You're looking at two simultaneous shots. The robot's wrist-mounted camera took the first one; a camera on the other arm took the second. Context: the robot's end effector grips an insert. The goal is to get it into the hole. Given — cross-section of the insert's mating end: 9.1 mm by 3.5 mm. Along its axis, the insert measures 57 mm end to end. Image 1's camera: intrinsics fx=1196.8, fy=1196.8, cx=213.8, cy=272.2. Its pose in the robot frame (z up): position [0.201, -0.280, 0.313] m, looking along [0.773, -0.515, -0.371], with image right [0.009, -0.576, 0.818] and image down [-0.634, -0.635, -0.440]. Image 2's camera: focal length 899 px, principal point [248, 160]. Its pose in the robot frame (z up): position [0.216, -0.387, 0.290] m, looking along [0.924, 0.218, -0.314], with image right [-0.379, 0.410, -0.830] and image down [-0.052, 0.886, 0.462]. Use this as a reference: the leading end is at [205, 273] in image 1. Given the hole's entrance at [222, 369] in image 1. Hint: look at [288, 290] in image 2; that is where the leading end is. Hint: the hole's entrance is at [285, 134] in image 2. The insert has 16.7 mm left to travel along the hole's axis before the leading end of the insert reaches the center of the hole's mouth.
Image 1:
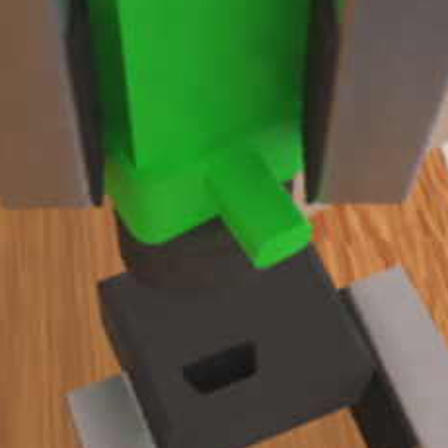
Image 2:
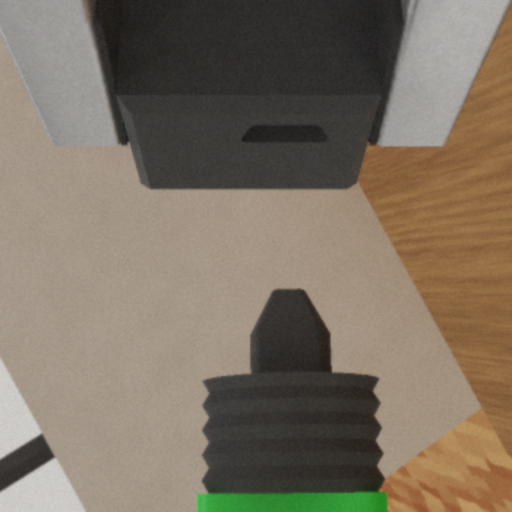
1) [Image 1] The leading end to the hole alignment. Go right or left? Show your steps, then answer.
Leading end at [205, 273], hole at [222, 369]
Gap along the axis ≈ 16.7 mm
Pushed straight in, it lands at [202, 329]
Its miss has a component of 23.9 px left
Scale that way ≈ 7.88 px/mm
Offset = 23.9 / 7.88 = 3.0 mm
Final answer: right
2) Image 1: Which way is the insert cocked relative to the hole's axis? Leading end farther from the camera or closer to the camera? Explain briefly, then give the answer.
If it were straight, the insert would be seen about 25° from end-on
It's seen about 29° from end-on
Its back end leans 29 - 25 = 4° farther from the camera, so its leading end points closer to the camera
Final answer: closer
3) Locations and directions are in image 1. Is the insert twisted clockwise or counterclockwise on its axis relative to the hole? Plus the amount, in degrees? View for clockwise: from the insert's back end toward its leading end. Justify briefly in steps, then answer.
Across its leading end, its midline runs from [191, 281] to [219, 266]
Matched to the hole, that would run from [191, 279] to [220, 268]
So it's rolled about 7° counterclockwise
Final answer: 7° counterclockwise
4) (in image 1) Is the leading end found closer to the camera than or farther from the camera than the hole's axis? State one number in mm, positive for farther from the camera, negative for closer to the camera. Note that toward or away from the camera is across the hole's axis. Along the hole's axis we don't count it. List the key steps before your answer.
Image 1: leading end at [205, 273], hole at [222, 369]
Image 2: leading end at [288, 290], hole at [285, 134]
Let g be the gap along the axis, d the offset away from image 1's camera, and s the offset to the right in image 1
s ≈ -3.0 mm
In image 1 it looks 10.6 mm out along the axis: 0.35 g + 0.94 d + 0.03 s = 10.6
In image 2 it looks 17.6 mm out along the axis: 0.9 g + 0.38 d - 0.23 s = 17.6
Solving: g = 16.6 mm, d = 5.2 mm
Final answer: 5.2
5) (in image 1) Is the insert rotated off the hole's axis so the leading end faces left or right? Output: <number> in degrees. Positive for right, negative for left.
3
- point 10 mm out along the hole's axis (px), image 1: [226, 339]
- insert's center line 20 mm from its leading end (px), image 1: [203, 177]
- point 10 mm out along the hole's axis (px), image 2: [286, 215]
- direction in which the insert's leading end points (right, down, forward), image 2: [-0.01, -0.94, 0.34]
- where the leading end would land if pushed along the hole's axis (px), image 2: [285, 156]
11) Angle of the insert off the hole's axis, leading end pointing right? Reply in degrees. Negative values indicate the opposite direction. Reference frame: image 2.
0
